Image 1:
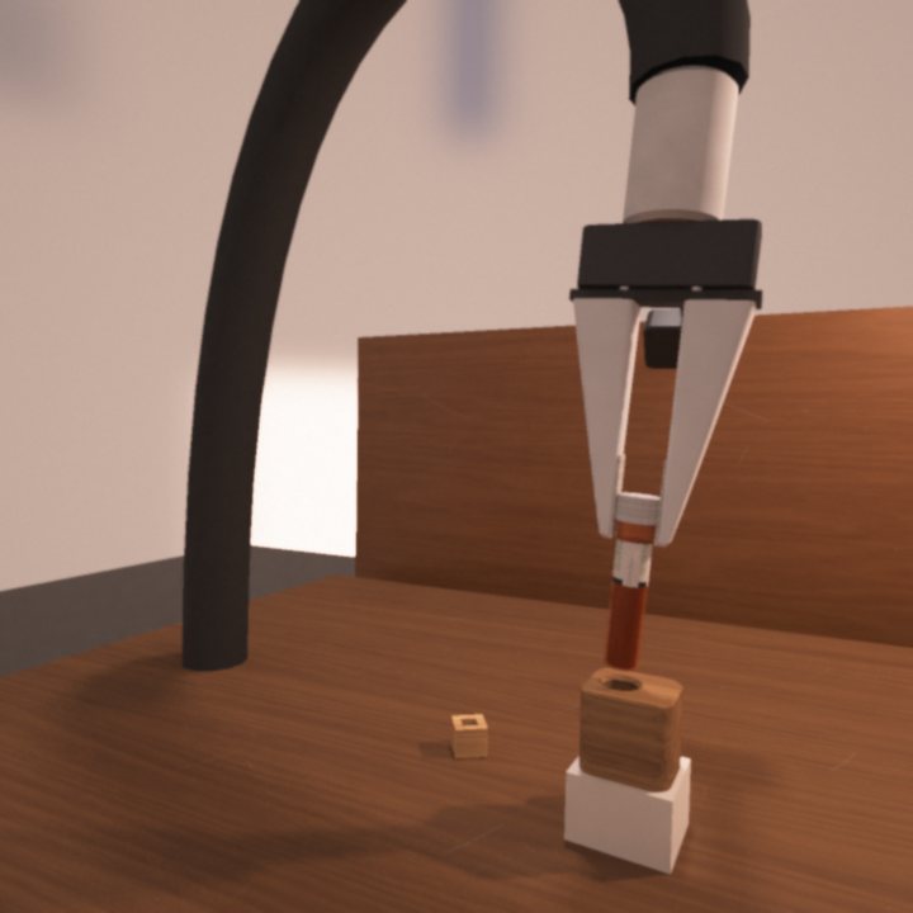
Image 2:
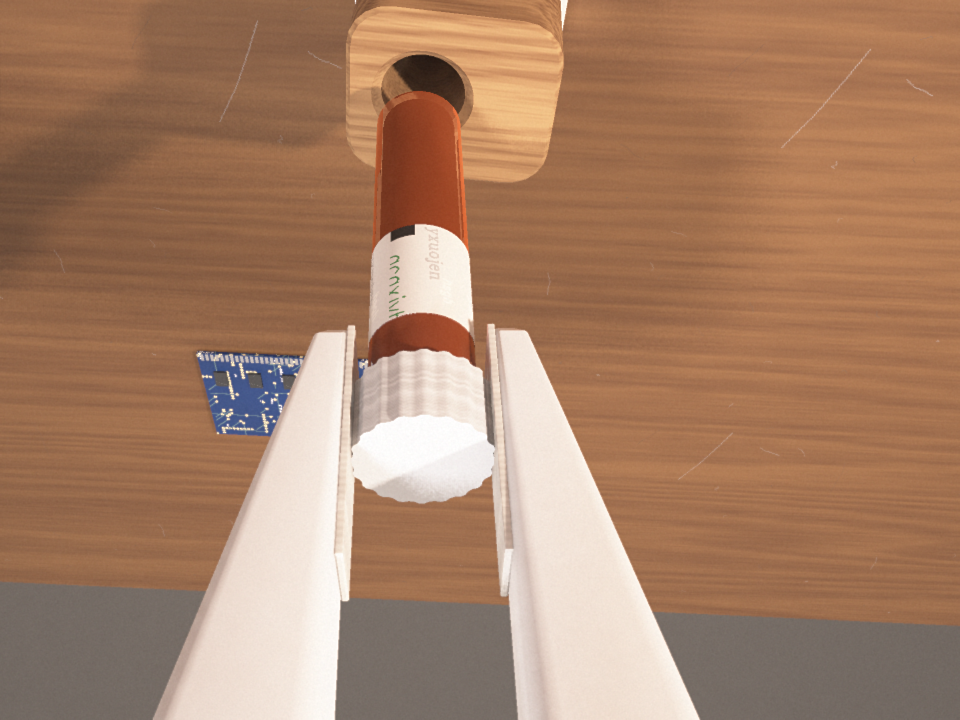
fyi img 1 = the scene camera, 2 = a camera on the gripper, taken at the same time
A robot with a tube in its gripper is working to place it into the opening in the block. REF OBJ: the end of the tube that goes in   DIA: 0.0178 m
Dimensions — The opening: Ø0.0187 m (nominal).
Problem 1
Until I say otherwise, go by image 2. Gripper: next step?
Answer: Swing the tube's rear end 4.8° to the left, pivoting on its tip. Move the tube 1 mm nearer to the camera. Then slide it straight in.
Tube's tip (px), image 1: (620, 665)
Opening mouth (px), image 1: (620, 682)
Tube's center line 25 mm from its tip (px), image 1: (625, 618)
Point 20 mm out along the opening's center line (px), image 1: (621, 644)
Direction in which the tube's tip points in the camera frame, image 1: [-0.09, 0.99, 0.08]
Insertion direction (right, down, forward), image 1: [-0.02, 1.00, 0.04]
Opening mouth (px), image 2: (422, 97)
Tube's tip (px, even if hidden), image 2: (418, 125)
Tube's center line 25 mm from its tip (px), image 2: (419, 197)
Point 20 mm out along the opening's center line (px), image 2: (415, 150)
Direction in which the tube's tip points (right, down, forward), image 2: [-0.05, -0.73, 0.68]
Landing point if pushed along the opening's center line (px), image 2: (422, 101)
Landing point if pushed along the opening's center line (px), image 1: (619, 683)
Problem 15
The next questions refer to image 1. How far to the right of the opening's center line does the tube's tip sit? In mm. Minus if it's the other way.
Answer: 0
